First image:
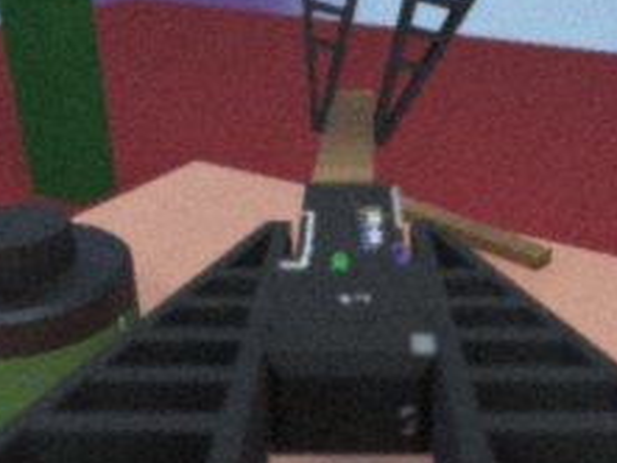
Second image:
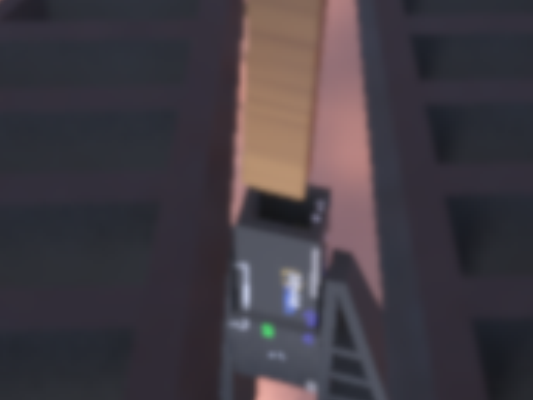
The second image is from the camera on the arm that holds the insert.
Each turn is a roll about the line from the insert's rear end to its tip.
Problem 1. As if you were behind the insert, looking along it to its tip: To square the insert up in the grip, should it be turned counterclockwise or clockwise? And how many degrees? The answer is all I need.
Counterclockwise, 14.9°
